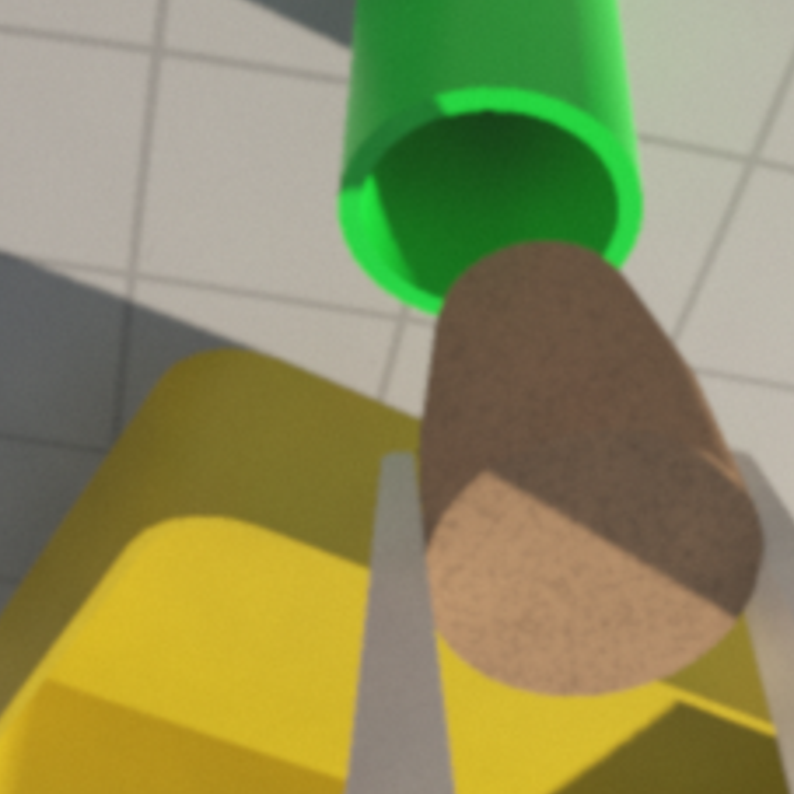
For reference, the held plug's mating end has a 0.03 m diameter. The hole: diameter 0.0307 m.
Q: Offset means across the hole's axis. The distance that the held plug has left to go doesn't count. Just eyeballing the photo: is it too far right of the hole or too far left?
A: It's too far right.
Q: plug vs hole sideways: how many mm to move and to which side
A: 5.2 mm, left
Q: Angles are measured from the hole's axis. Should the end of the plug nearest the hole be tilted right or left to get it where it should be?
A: right
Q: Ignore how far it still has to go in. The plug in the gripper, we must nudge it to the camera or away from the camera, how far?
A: To the camera, 4.1 mm.
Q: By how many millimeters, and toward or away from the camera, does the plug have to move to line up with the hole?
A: 4.1 mm toward the camera.
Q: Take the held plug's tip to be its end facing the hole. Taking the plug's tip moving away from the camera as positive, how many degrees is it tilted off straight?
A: 12°
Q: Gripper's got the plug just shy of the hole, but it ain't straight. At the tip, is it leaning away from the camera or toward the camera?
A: Away
